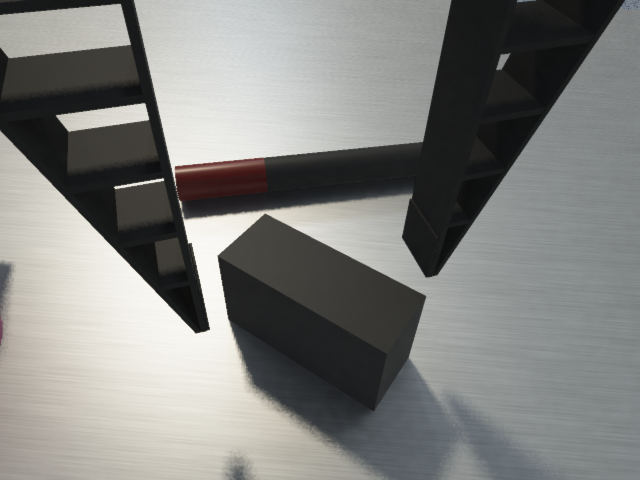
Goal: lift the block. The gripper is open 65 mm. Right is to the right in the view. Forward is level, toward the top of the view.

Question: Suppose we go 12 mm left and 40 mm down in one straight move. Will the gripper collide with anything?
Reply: Yes
